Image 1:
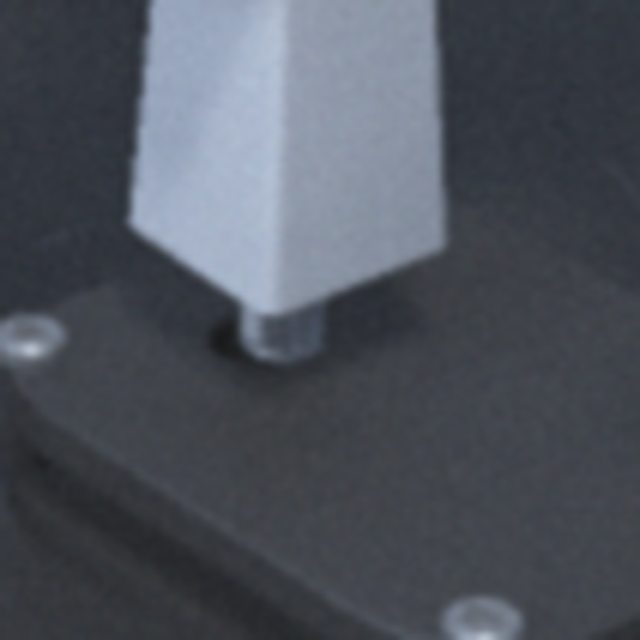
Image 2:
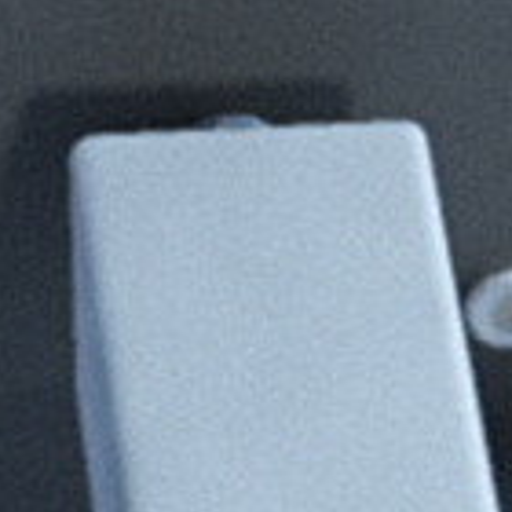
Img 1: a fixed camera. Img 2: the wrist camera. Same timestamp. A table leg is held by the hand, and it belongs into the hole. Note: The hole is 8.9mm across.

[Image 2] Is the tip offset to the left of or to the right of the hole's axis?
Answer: left
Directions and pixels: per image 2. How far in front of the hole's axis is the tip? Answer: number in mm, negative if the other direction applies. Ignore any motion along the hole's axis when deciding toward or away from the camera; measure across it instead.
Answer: 2.4
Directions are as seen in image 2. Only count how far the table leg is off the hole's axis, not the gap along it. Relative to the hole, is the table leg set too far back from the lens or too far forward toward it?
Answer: Too far forward toward the lens, 2.4 mm.
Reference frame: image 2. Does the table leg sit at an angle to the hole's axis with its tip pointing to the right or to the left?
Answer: left
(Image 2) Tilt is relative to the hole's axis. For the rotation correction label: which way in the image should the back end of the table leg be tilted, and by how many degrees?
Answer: Left, 2°
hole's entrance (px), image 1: (257, 338)
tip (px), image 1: (284, 339)
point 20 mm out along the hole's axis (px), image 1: (265, 144)
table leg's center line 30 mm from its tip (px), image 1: (292, 47)
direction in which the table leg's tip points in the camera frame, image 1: [-0.01, 0.79, 0.61]
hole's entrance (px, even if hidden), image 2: (245, 184)
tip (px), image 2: (228, 161)
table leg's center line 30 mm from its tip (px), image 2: (284, 496)
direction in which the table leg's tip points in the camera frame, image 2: [-0.09, -0.47, 0.88]
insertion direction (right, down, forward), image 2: [-0.07, -0.48, 0.88]
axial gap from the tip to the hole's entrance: 0.5 mm
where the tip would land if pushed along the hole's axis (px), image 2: (227, 156)
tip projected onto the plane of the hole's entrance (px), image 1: (283, 344)
